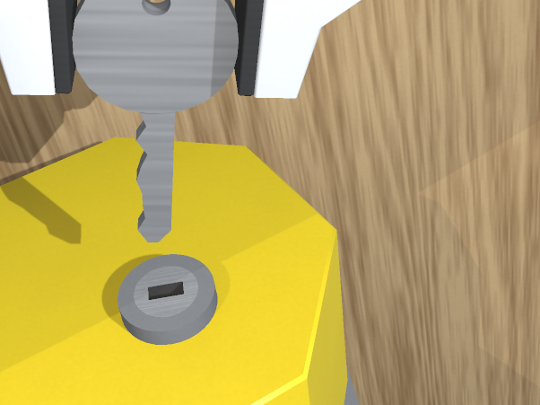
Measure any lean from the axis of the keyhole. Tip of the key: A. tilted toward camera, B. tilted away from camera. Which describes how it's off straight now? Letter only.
B
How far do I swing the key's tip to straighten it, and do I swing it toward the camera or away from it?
5°, toward the camera
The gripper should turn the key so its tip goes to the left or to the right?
So the tip goes to the right.
